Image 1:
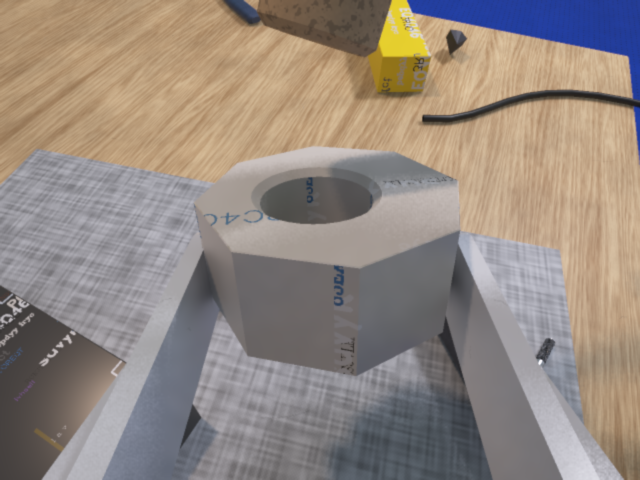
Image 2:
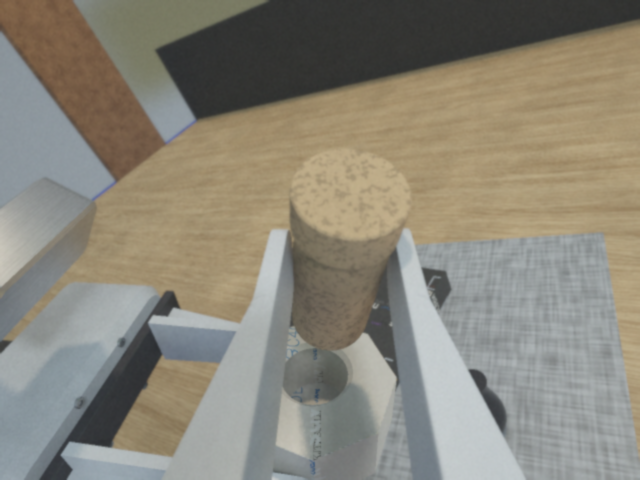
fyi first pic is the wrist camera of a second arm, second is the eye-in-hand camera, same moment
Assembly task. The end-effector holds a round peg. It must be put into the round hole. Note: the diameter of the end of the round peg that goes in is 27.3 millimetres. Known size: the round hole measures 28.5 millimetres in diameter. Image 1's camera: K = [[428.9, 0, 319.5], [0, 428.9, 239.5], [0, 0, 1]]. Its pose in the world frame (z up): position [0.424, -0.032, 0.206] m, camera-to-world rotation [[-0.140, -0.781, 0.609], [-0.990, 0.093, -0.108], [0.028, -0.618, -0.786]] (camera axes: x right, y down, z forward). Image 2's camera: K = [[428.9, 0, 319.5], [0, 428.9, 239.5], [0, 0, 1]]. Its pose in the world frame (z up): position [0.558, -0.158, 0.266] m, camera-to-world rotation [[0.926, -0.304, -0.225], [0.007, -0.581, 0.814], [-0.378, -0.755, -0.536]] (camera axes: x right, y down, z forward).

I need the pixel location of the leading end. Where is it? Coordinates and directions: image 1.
(315, 41)

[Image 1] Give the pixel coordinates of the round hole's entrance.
(316, 192)

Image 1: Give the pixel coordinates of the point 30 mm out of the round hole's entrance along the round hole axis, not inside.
(312, 63)

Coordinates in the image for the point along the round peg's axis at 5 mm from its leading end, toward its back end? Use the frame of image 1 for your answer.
(321, 17)

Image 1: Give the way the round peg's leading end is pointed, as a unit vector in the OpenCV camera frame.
[-0.28, 0.88, 0.38]

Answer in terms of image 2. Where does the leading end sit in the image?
(329, 317)

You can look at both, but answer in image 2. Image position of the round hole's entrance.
(314, 371)

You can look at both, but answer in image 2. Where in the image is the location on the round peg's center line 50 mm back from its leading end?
(342, 237)

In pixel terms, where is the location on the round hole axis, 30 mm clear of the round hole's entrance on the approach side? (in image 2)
(310, 321)

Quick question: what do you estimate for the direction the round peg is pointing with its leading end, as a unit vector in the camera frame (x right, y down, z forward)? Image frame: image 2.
[-0.06, 0.59, 0.81]

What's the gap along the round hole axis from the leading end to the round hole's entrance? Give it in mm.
33.5 mm

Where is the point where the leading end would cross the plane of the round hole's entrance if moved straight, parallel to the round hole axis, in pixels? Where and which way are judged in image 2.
(330, 374)

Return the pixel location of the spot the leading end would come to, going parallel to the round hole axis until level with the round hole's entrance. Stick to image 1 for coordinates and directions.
(318, 180)

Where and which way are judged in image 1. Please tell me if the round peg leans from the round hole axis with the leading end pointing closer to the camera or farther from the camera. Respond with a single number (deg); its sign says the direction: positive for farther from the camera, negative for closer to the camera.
-8

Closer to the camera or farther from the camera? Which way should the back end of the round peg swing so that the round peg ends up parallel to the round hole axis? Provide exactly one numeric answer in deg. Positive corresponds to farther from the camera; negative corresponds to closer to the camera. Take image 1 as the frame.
-8

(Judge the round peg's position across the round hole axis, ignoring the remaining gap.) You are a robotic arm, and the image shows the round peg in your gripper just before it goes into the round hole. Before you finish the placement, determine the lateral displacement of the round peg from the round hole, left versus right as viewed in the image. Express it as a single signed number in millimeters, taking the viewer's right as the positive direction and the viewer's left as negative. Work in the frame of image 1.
+0.7 mm

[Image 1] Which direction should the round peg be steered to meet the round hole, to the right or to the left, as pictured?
It should be steered to the left.

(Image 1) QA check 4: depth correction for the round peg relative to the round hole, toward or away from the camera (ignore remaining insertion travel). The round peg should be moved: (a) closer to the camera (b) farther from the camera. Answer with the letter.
a

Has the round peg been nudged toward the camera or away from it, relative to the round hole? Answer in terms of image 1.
Away from it

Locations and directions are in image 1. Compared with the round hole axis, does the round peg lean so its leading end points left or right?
left

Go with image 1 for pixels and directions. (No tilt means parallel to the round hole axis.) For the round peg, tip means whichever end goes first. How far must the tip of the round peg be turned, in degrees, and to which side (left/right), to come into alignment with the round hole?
18 degrees, right
